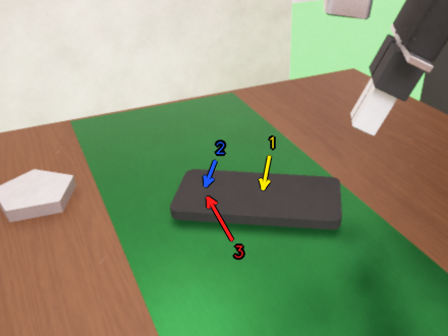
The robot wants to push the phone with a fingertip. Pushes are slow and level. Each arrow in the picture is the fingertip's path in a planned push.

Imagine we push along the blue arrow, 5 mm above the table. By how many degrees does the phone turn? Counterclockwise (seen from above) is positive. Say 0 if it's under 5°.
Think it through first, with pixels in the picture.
The push goes from (214, 161) to (205, 185).
In the picture, it goes mostly down.
The center of mass is at (258, 197).
The push's line passes left of the center of mass.
Pushing down, left of the center of mass, turns it counterclockwise.
Answer: 20
